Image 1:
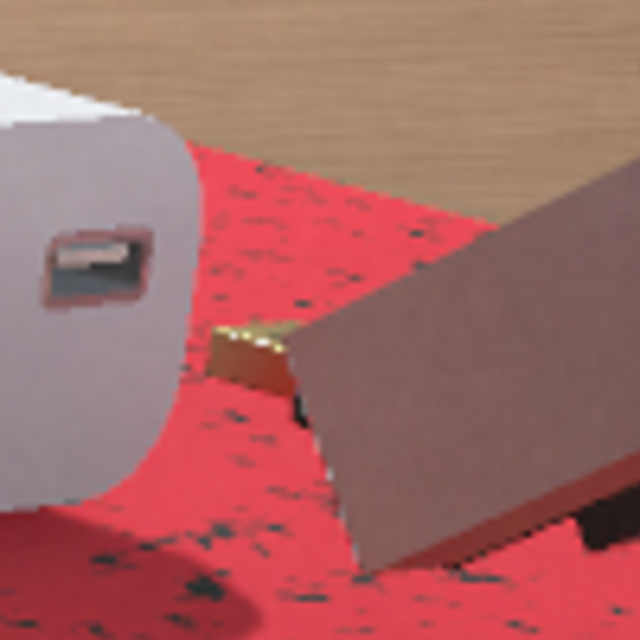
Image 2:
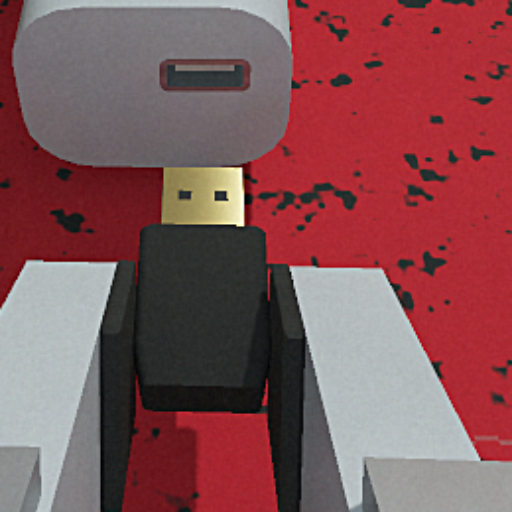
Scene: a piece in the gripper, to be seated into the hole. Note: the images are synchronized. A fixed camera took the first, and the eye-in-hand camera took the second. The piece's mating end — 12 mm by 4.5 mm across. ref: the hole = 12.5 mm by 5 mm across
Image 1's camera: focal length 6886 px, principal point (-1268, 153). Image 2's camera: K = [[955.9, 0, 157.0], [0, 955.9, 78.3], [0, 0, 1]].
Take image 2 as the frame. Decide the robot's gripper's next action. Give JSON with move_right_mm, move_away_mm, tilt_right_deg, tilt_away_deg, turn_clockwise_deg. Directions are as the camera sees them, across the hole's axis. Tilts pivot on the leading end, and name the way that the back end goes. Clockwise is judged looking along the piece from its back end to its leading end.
{"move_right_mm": 0.1, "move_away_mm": -3.0, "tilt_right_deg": 0, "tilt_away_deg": 1, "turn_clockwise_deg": -1}
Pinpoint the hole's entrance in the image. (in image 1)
(97, 268)
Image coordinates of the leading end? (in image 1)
(249, 347)
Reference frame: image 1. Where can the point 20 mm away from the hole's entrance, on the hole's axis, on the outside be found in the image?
(264, 318)
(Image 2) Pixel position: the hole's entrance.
(204, 75)
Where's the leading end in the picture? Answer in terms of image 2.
(203, 176)
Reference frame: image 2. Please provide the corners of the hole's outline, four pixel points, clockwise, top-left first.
(166, 64), (243, 64), (242, 86), (167, 86)
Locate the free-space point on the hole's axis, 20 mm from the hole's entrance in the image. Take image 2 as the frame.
(203, 168)
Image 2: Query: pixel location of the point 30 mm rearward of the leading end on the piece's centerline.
(201, 353)
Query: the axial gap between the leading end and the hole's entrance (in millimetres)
18.9 mm
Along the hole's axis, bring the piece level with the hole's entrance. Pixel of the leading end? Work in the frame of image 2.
(204, 88)
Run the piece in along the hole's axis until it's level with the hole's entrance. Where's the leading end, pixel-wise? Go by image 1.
(92, 299)
